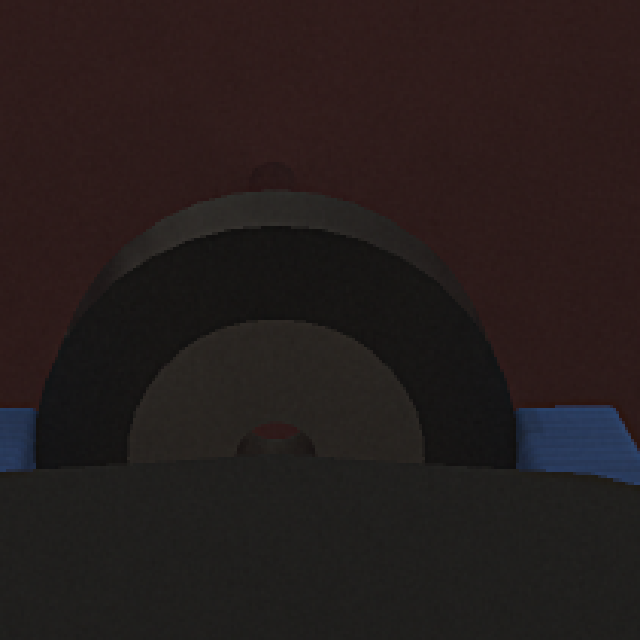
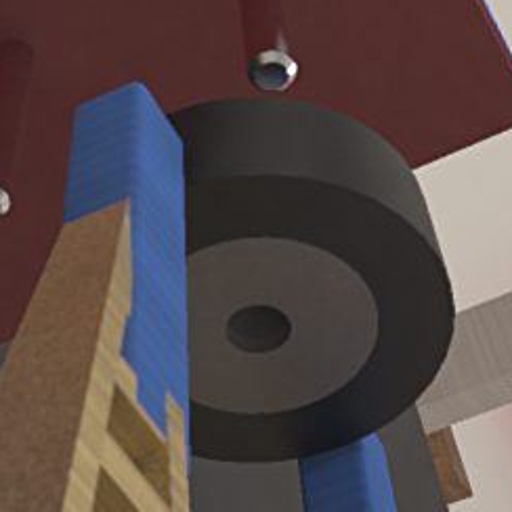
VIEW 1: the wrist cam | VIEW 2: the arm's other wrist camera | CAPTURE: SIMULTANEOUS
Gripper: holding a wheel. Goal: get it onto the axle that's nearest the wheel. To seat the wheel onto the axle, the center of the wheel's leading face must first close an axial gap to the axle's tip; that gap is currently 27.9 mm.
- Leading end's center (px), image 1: [276, 404]
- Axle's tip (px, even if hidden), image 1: [272, 264]
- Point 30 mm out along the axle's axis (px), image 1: [271, 353]
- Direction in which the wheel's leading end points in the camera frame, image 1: [0.00, -0.15, 0.99]
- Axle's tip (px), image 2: [271, 76]
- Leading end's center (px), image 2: [249, 237]
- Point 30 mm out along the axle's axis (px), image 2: [294, 230]
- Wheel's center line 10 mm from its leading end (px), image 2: [255, 303]
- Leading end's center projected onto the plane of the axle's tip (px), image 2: [235, 94]
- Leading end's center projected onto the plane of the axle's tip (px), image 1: [276, 315]
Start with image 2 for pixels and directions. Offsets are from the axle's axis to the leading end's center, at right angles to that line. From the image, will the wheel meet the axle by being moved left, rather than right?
No
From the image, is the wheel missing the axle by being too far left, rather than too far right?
Yes
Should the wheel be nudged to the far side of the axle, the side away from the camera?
No
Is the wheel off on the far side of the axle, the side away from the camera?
Yes
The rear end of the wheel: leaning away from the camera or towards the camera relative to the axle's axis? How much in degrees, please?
0°
